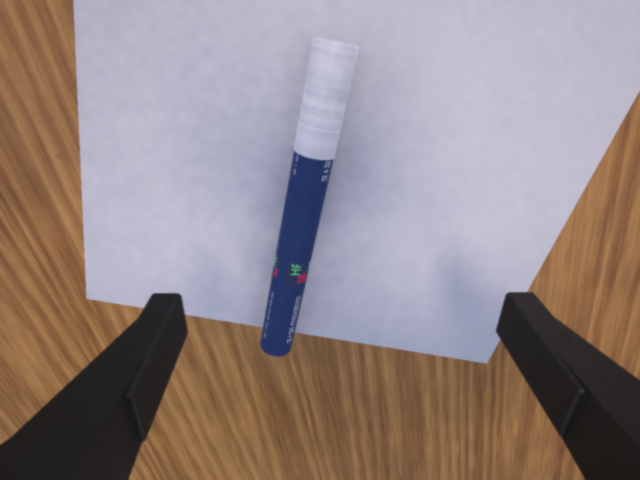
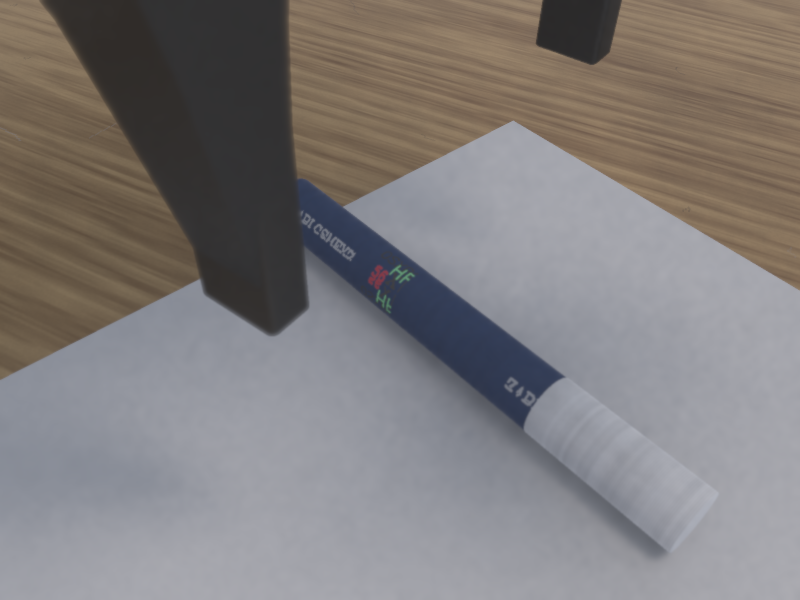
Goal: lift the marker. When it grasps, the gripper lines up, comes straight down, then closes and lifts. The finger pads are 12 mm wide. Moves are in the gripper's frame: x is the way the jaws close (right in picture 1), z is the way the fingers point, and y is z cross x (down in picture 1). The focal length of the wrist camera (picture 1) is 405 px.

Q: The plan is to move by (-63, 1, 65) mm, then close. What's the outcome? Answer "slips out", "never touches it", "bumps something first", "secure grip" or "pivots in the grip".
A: bumps something first
